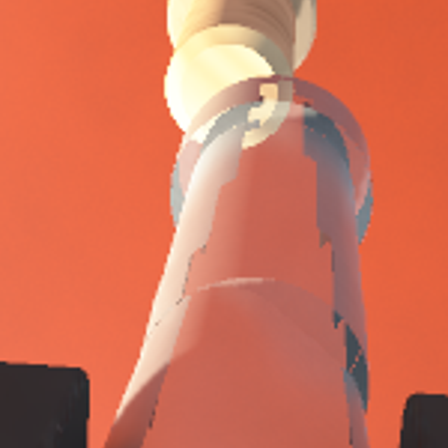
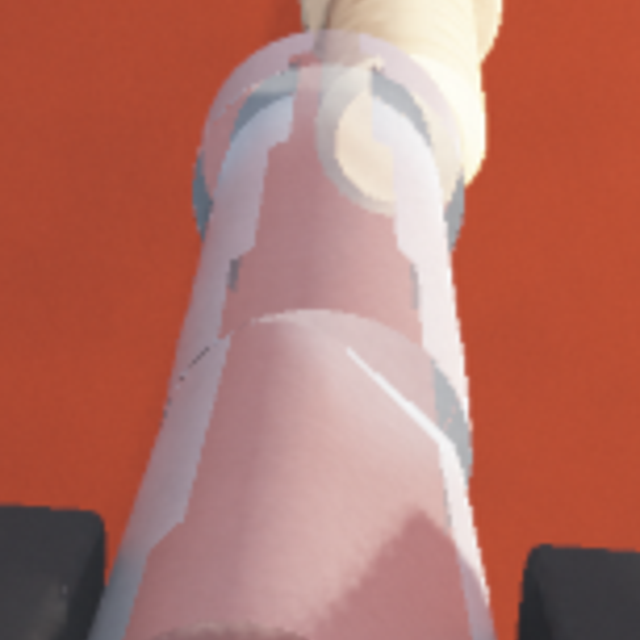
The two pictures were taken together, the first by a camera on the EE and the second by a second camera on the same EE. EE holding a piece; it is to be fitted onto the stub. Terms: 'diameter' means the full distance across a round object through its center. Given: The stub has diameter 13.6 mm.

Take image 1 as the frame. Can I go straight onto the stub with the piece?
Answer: Not yet. Move the piece 5.1 mm left and 4.1 mm up in the image. Then push it straight on.
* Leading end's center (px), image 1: (274, 167)
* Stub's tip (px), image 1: (228, 91)
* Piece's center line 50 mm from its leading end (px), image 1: (253, 376)
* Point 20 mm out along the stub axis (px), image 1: (219, 140)
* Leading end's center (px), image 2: (331, 153)
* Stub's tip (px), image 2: (400, 142)
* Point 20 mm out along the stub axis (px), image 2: (400, 232)
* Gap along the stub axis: 14.7 mm
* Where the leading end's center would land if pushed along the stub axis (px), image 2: (336, 92)
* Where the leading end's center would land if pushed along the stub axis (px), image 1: (276, 129)
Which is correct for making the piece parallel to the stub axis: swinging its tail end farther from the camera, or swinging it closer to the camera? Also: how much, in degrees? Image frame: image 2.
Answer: Farther, 1 degree
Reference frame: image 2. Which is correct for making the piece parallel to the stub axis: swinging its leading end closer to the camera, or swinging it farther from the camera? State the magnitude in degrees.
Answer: Closer, 1 degree
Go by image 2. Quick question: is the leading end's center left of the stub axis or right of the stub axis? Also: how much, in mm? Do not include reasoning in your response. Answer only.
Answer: Left, 5.2 mm
